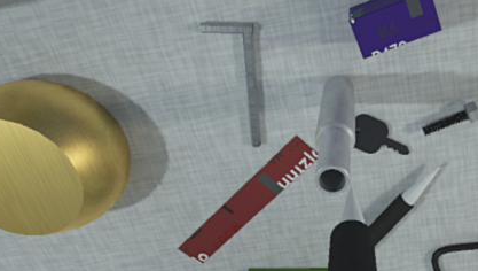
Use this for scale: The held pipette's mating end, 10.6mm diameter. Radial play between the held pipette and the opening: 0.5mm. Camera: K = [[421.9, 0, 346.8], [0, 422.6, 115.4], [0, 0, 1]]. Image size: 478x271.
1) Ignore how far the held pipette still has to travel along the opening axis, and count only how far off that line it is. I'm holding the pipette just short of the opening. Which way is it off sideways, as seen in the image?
Right.
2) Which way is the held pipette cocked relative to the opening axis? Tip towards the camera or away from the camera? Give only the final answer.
away
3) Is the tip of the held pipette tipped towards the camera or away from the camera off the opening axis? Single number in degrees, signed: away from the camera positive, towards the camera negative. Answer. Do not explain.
+9
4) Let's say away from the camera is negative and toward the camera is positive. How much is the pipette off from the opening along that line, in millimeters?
+3.7 mm
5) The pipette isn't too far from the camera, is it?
No, it isn't.
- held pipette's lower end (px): (351, 191)
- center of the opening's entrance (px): (332, 180)
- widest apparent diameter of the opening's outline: 27 px
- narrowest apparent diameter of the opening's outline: 23 px
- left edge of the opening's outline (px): (318, 180)
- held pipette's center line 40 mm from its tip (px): (351, 249)
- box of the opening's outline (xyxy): [318, 168, 345, 192]
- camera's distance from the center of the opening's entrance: 17.8 cm
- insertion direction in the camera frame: [0.01, -0.40, 0.92]
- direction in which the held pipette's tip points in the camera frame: [0.00, -0.26, 0.97]
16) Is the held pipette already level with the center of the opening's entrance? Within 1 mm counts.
no
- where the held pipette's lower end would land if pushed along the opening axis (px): (351, 173)
